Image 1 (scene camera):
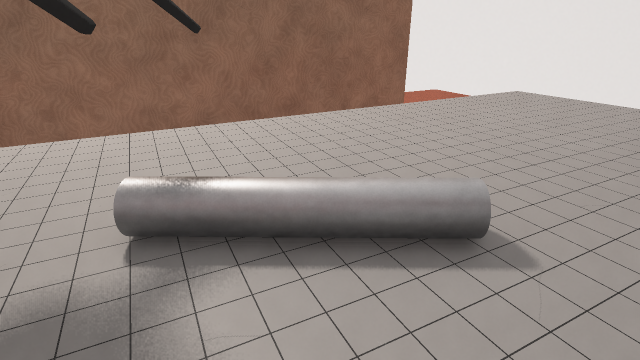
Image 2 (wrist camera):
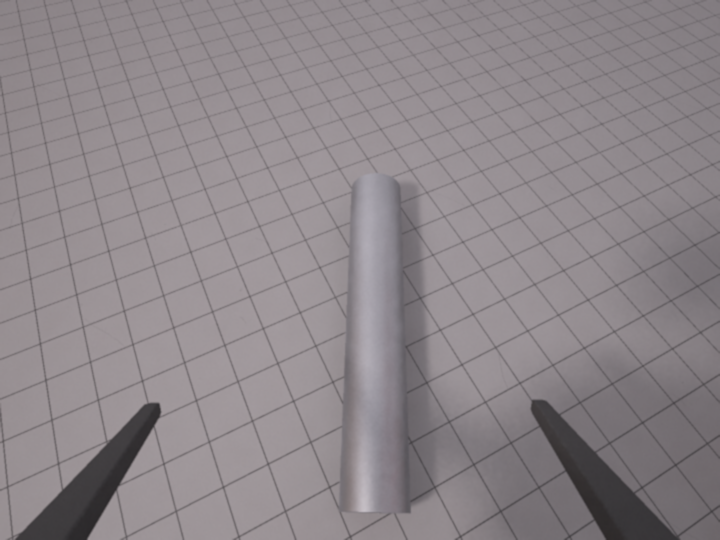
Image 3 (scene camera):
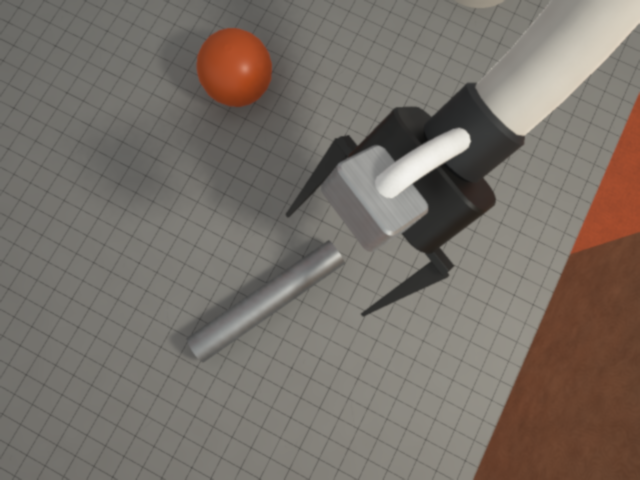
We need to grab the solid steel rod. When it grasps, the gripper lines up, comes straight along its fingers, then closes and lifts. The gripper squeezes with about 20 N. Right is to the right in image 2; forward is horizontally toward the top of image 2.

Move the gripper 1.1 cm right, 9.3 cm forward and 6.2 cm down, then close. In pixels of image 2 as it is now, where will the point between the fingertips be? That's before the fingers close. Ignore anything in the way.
(372, 238)

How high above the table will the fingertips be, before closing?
2.3 cm

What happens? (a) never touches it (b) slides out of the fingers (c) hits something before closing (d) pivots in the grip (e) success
b
